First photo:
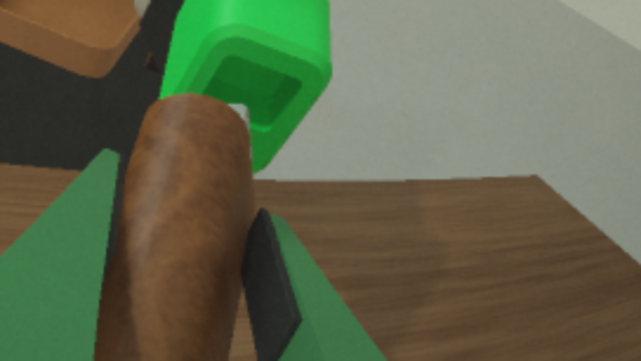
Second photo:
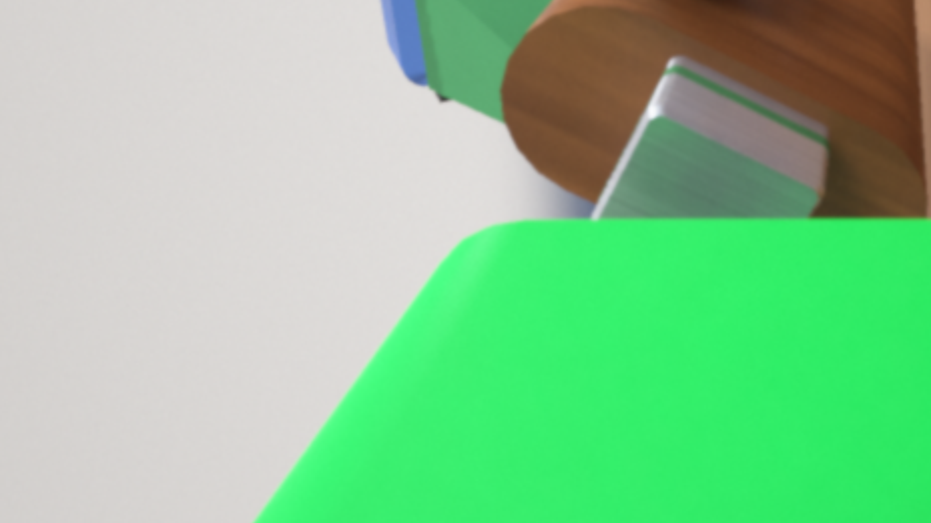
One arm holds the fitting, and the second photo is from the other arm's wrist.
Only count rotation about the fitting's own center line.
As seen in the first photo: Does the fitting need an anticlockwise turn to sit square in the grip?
No
